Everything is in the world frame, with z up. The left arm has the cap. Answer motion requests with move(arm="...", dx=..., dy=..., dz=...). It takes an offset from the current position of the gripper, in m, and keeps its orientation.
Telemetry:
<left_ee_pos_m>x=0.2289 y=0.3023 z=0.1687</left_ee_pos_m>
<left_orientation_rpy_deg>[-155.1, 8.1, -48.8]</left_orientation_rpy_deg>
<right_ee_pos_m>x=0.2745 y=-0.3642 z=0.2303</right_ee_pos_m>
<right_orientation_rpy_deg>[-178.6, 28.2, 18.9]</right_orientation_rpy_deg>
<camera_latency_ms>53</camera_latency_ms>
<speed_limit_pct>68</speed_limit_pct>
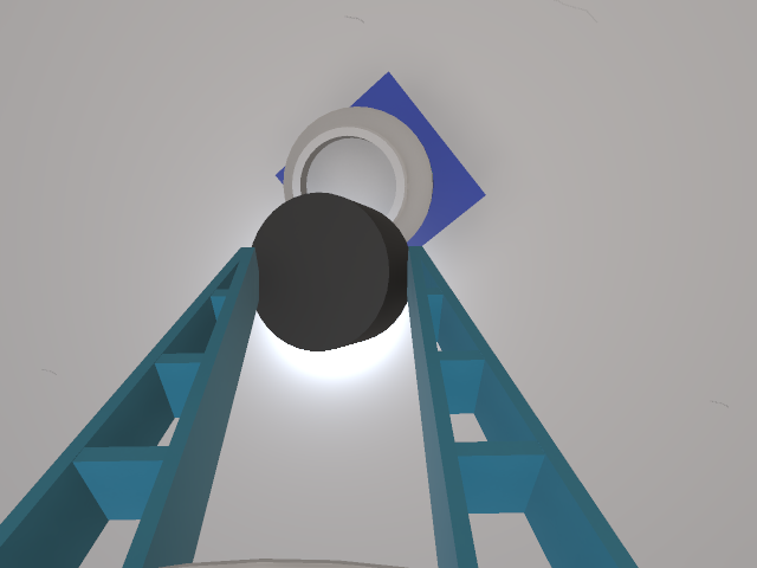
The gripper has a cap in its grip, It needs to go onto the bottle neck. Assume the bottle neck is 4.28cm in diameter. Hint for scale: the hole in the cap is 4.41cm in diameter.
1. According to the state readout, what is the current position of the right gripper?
x=0.2745 y=-0.3642 z=0.2303
